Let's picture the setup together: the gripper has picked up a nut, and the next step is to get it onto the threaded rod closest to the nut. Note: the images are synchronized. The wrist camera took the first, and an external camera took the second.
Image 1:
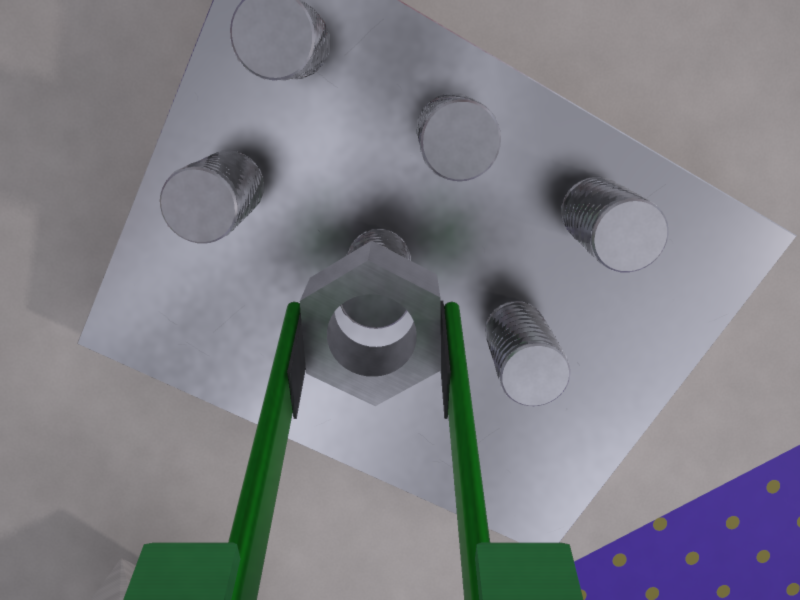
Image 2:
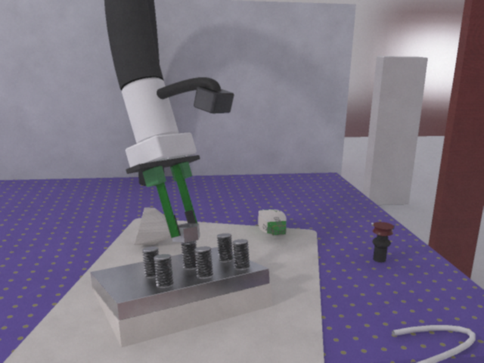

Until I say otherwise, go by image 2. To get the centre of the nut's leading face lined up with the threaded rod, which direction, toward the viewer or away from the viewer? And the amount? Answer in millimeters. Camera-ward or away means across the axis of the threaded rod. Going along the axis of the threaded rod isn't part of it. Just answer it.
toward, 2 mm
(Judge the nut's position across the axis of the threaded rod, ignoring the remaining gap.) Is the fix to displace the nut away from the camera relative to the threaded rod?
No
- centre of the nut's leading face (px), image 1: (374, 309)
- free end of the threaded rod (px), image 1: (375, 295)
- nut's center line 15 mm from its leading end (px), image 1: (372, 333)
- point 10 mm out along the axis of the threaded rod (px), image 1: (373, 309)
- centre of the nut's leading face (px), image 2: (186, 239)
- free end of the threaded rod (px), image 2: (188, 241)
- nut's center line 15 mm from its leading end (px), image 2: (185, 227)
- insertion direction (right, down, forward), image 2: [0.07, 0.99, 0.13]
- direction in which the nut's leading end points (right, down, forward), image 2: [0.07, 0.99, 0.12]
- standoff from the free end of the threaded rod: 3 mm
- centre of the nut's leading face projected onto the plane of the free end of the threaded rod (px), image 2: (186, 241)
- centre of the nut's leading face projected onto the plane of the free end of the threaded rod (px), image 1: (375, 306)
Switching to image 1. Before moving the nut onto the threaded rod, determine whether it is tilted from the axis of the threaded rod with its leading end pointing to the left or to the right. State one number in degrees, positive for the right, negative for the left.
0
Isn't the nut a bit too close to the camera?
No
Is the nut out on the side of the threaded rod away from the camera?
Yes
